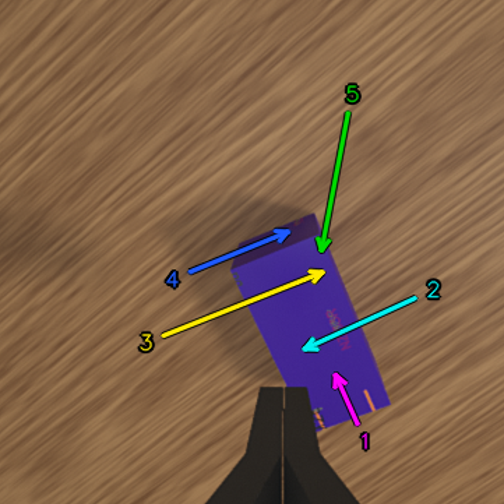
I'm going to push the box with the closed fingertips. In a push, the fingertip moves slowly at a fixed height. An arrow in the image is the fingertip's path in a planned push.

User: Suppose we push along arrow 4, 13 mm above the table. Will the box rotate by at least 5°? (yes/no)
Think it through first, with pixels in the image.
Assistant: The push goes from (190, 271) to (287, 231).
In the image, it goes mostly right.
The center of mass is at (312, 321). Projected to the push's height, it's at (311, 315).
The push's line passes above the center of mass.
Pushing right, above the center of mass, turns it clockwise.
Answer: yes
